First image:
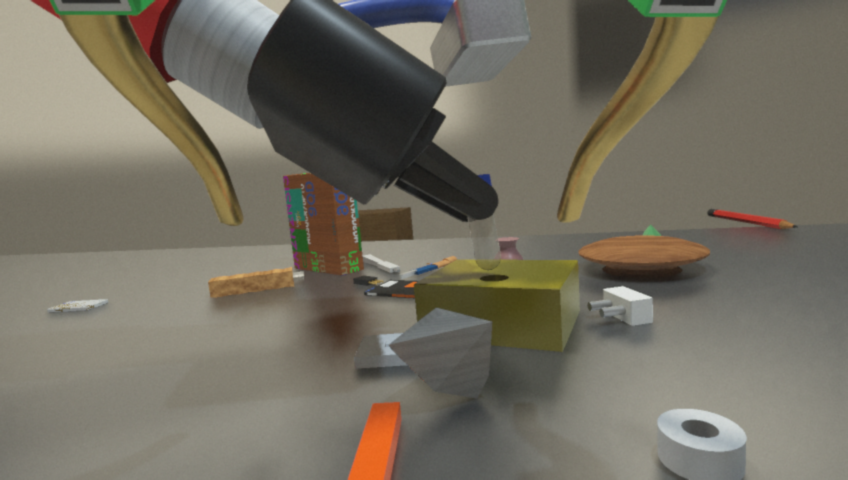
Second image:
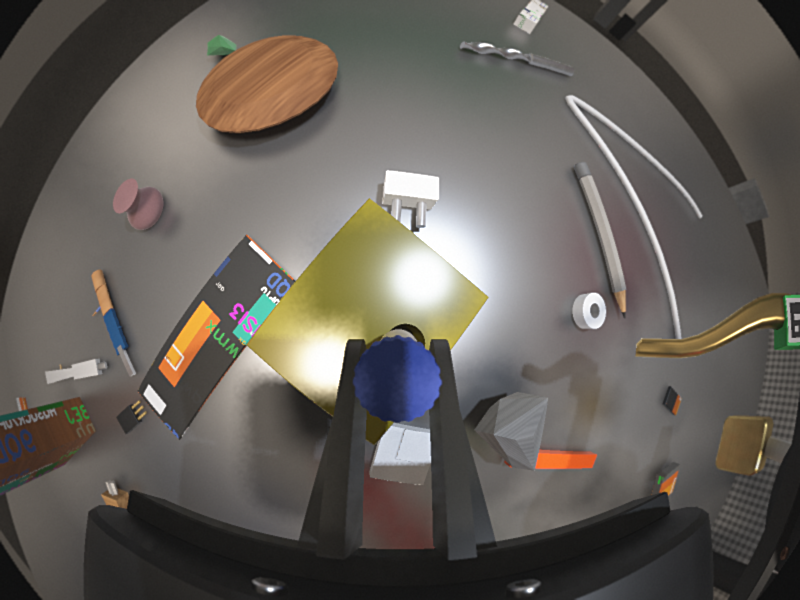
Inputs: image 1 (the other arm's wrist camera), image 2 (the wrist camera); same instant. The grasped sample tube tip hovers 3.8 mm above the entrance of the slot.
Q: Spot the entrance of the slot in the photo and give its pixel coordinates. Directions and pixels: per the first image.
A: (494, 278)
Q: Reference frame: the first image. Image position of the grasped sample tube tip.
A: (490, 269)
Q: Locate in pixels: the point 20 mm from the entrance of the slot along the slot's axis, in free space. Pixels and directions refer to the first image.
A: (491, 238)
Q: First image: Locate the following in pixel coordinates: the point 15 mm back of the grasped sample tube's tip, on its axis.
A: (484, 240)
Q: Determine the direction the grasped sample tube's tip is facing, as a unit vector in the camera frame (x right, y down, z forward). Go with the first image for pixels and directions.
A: [0.18, 0.98, 0.01]
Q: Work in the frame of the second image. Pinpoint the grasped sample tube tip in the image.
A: (398, 346)
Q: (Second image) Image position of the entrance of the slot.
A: (405, 343)
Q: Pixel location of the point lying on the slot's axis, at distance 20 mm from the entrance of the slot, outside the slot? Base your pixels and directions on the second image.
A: (416, 348)
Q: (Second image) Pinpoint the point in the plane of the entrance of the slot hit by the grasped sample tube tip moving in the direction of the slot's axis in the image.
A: (396, 346)
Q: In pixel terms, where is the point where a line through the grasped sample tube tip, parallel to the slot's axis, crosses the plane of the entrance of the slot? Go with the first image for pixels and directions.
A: (490, 277)
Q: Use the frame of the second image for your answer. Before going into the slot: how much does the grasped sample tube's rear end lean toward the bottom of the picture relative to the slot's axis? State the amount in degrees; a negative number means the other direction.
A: +4
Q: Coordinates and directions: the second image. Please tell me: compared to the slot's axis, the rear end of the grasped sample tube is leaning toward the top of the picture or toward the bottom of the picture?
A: down
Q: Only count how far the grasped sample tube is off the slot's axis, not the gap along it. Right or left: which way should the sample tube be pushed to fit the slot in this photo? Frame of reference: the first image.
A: It should be pushed to the right.
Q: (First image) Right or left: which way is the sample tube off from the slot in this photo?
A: It's off to the left.
